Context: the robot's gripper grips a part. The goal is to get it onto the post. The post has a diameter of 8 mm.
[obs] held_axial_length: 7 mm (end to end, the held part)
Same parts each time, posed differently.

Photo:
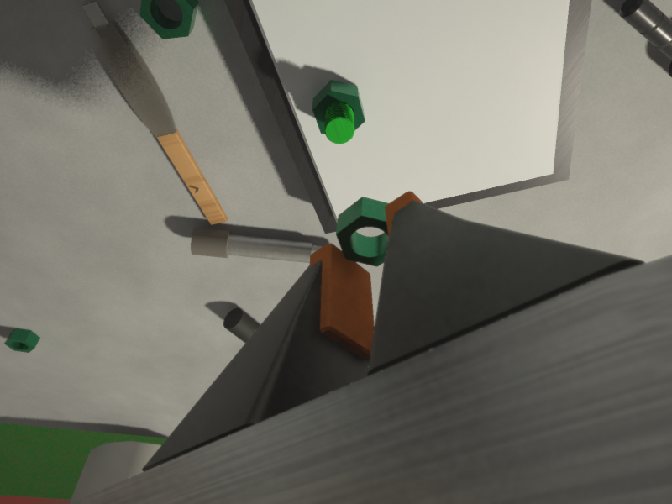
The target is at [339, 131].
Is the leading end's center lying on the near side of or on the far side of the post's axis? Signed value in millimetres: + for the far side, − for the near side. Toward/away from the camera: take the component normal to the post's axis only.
6.9
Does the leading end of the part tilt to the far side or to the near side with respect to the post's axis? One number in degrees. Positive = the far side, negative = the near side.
4
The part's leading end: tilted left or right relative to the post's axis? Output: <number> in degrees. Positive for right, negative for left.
5
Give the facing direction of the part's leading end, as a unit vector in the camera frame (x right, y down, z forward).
[0.08, -0.67, 0.74]

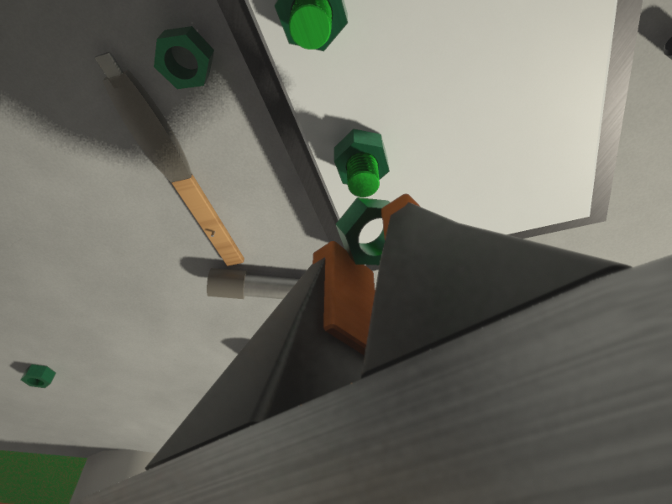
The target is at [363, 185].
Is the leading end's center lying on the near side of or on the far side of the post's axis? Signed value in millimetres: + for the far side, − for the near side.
1.5
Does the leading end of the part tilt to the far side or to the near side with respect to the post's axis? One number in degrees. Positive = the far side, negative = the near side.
18
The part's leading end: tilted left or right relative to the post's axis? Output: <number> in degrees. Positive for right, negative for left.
-19
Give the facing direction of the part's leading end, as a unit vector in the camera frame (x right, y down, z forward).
[-0.30, -0.40, 0.87]

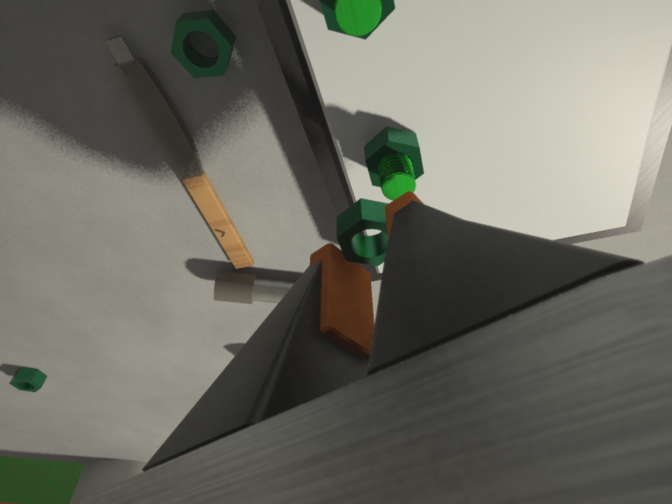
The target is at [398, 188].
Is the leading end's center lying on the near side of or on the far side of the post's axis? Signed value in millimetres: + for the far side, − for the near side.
3.7
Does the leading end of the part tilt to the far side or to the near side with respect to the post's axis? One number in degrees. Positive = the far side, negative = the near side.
-1
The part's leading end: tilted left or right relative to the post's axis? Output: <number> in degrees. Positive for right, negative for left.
0
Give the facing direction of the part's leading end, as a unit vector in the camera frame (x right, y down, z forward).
[-0.01, -0.72, 0.70]

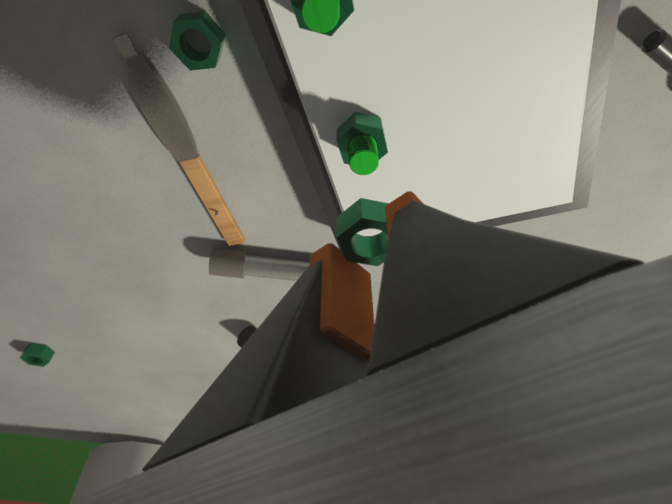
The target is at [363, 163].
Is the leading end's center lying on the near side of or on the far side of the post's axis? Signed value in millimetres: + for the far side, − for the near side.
0.0
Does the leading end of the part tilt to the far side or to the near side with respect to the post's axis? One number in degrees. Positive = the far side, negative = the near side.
0
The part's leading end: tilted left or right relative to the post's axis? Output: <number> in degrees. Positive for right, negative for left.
0
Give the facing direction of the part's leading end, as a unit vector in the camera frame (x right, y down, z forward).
[0.00, -0.70, 0.71]

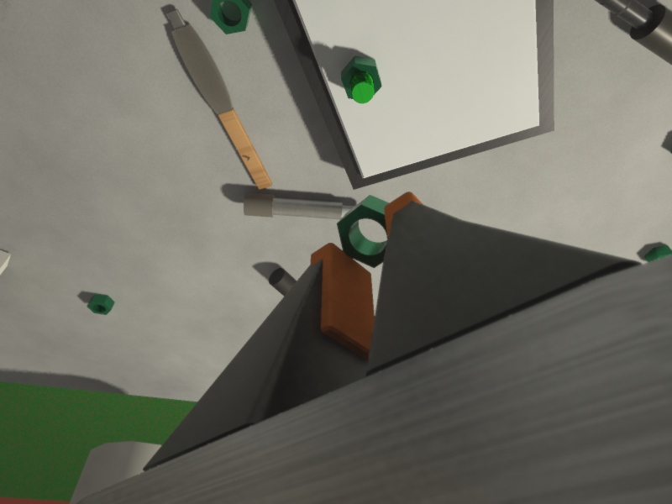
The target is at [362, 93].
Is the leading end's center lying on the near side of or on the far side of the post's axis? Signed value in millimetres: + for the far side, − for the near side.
0.0
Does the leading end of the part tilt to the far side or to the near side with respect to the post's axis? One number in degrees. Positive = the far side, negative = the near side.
21
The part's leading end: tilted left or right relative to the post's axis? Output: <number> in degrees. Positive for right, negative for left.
17
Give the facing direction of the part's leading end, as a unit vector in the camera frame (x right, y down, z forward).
[0.34, -0.42, 0.84]

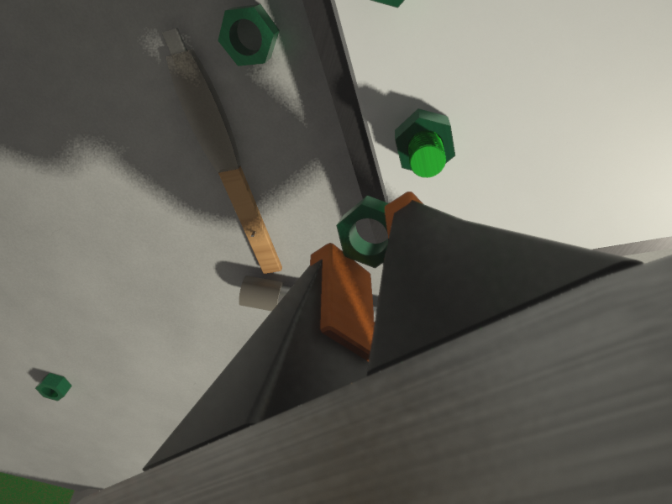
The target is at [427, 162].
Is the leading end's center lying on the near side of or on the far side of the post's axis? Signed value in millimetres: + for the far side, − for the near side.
11.9
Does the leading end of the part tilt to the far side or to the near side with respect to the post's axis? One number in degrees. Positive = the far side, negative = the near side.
13
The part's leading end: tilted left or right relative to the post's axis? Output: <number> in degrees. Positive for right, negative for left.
7
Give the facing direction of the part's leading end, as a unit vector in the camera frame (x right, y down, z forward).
[0.25, -0.39, 0.89]

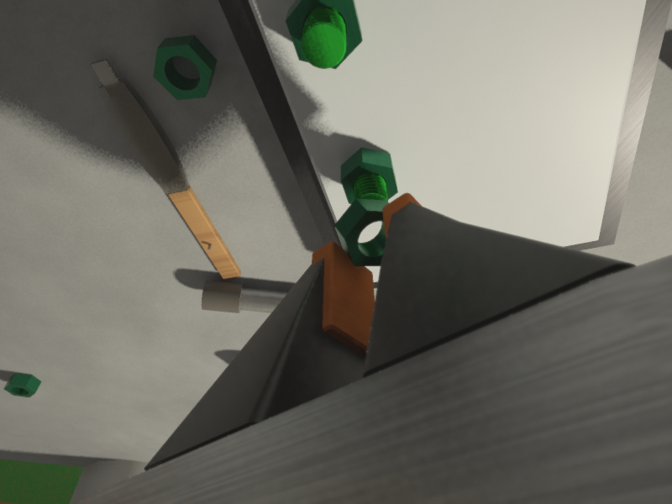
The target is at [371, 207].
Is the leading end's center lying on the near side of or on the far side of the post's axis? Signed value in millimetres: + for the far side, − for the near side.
0.0
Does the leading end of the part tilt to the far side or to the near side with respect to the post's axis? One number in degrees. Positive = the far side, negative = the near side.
13
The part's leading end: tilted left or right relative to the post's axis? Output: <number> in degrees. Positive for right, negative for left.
-20
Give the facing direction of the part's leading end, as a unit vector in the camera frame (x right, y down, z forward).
[-0.32, -0.47, 0.82]

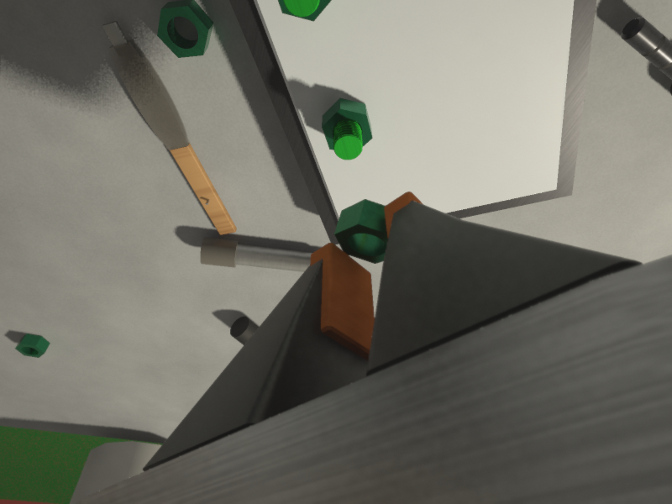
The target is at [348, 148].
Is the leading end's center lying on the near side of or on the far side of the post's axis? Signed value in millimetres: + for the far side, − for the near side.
1.2
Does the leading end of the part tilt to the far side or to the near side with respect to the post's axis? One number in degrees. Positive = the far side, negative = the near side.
-12
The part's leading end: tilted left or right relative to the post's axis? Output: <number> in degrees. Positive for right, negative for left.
15
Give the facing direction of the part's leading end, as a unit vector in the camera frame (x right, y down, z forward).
[0.24, -0.82, 0.51]
